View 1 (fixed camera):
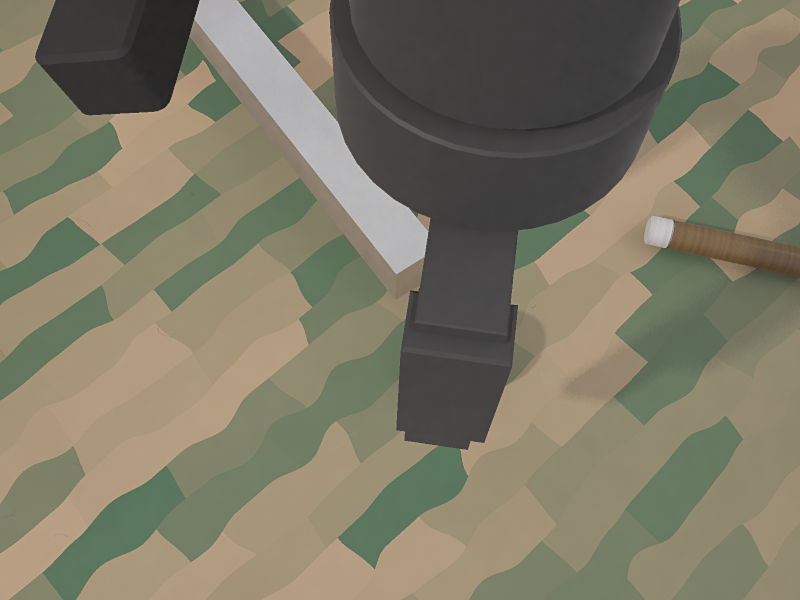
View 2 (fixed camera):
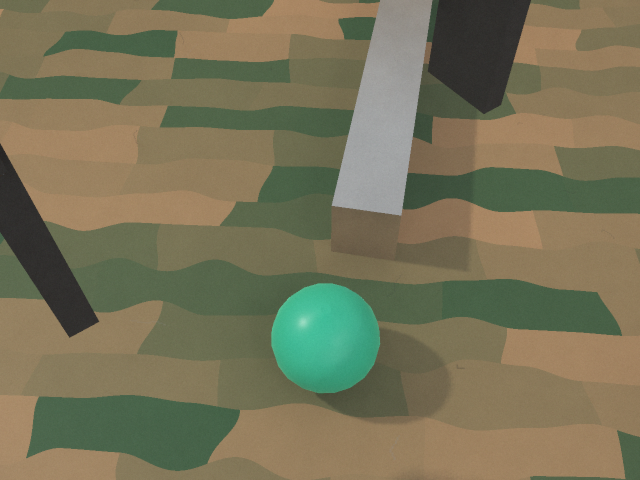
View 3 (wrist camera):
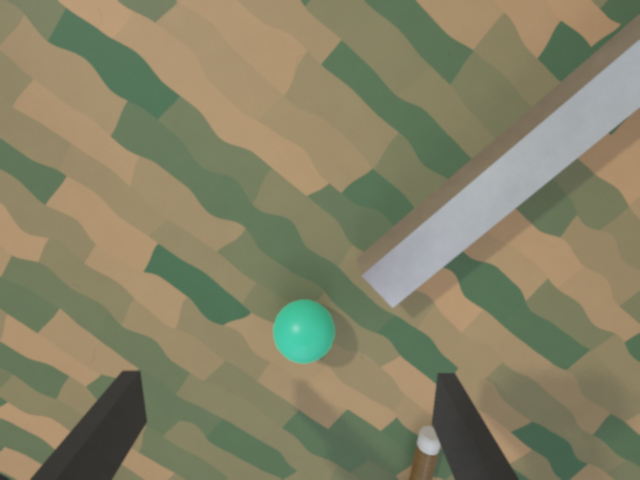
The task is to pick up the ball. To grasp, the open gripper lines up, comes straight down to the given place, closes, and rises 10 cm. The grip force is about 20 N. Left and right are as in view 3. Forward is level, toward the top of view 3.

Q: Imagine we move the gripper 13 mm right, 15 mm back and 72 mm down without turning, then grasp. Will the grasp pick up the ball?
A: Yes.

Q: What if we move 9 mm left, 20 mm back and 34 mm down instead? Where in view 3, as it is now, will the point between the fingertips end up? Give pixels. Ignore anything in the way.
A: (277, 382)

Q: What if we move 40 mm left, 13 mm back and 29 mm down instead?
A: (209, 376)

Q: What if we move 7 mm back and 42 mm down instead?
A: (297, 348)
